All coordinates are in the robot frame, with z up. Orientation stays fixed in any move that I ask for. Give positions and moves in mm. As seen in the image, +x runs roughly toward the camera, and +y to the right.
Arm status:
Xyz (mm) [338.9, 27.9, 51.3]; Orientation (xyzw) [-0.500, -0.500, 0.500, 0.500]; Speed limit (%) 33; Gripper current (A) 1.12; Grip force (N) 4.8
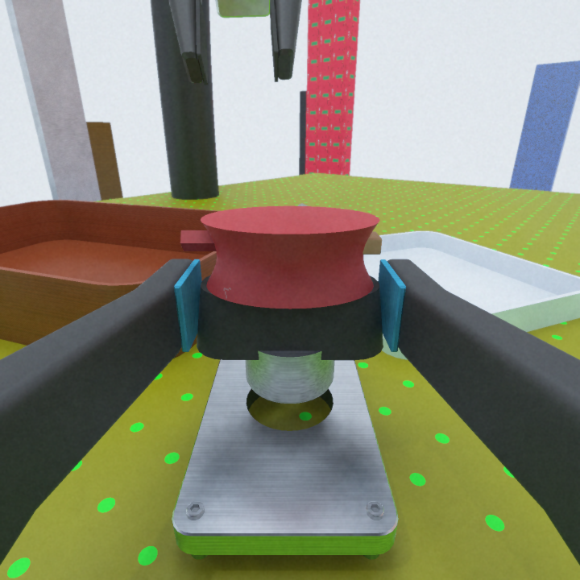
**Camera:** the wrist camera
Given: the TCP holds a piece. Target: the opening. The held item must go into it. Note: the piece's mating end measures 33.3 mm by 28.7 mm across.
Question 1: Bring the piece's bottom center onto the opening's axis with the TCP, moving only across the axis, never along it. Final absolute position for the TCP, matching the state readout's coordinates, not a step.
[338.8, 27.9, 51.3]

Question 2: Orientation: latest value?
[-0.500, -0.500, 0.500, 0.500]

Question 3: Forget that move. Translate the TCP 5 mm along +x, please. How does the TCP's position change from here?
[5.0, 0.0, 0.0]
